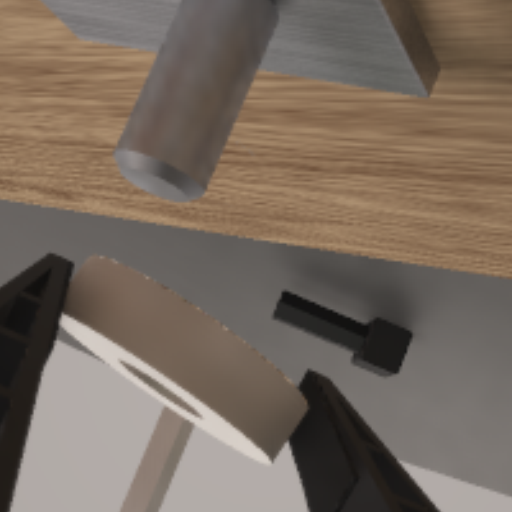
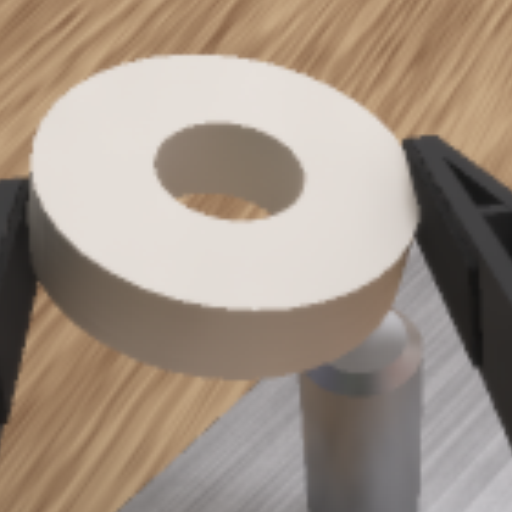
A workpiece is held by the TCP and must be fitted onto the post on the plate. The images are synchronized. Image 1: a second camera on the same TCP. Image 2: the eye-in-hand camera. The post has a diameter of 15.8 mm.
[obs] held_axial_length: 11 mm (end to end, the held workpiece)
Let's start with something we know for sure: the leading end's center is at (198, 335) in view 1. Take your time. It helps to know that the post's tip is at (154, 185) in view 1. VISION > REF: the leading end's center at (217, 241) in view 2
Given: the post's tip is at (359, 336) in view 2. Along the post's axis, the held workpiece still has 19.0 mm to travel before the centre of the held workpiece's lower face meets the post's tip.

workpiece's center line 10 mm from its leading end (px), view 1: (163, 386)
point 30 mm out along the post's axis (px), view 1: (78, 358)
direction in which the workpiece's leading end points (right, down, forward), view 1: [0.55, -0.81, 0.18]
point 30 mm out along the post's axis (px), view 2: (355, 153)
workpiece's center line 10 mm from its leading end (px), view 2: (229, 174)
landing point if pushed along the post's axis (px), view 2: (230, 351)
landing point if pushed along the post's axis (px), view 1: (243, 228)

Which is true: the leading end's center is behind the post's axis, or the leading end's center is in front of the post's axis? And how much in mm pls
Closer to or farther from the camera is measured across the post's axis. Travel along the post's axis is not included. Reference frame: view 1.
2.2 mm behind

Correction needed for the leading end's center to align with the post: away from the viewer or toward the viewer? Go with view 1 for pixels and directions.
toward

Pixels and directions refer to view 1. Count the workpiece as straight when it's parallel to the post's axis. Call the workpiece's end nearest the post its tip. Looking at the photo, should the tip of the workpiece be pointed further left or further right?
It should be pointed further left.

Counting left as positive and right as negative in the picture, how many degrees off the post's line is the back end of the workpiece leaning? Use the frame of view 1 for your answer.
12°
